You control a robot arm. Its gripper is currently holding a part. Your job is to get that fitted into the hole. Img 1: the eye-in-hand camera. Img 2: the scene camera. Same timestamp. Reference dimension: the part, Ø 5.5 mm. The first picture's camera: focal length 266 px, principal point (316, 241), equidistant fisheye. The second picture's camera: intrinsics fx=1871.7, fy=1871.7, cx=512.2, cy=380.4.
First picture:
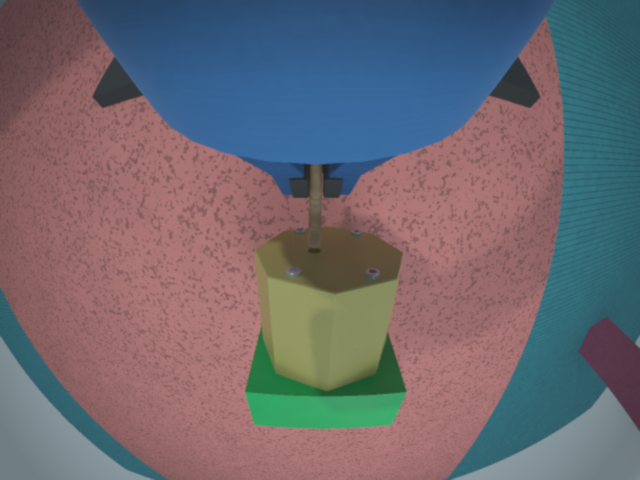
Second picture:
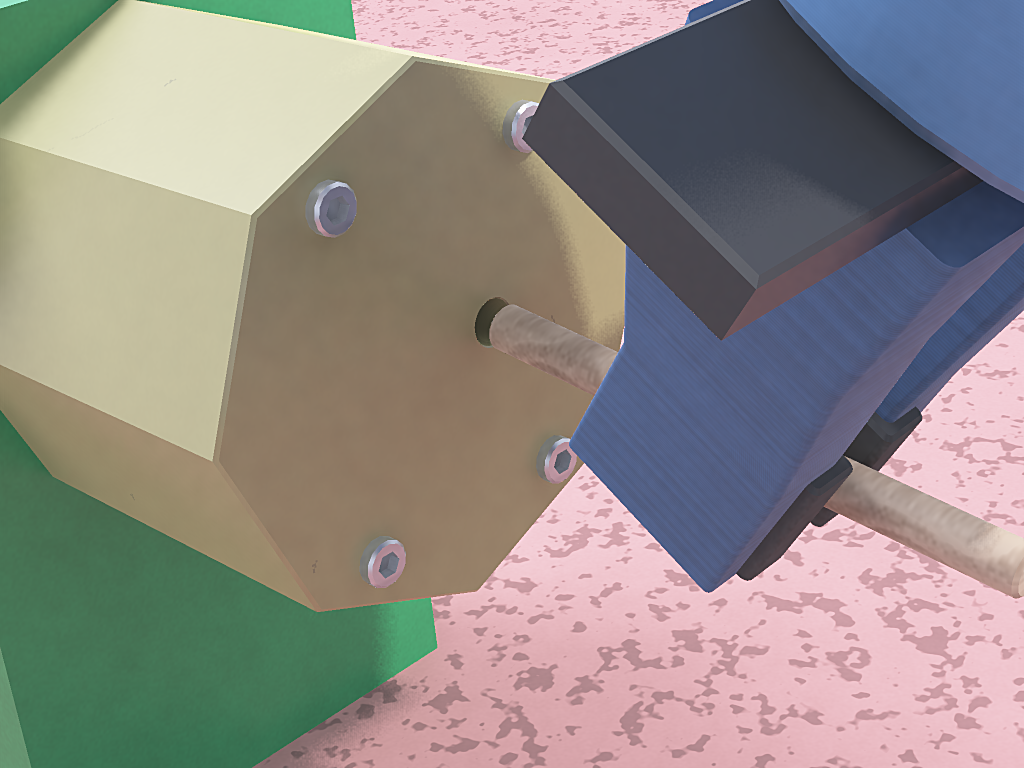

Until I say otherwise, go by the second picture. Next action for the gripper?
Swing the part's rear end 5.7° up in the image and 4.0° closer to the camera, pivoting on its tip. Then guide it straight in.
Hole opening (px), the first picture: (314, 250)
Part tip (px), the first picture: (314, 246)
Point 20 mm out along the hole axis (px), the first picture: (315, 205)
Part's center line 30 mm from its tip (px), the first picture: (316, 177)
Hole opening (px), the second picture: (493, 322)
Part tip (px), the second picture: (503, 325)
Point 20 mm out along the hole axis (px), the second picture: (623, 364)
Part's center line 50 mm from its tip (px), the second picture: (864, 495)
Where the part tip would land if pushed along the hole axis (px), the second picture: (493, 322)
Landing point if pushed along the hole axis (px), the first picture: (314, 250)
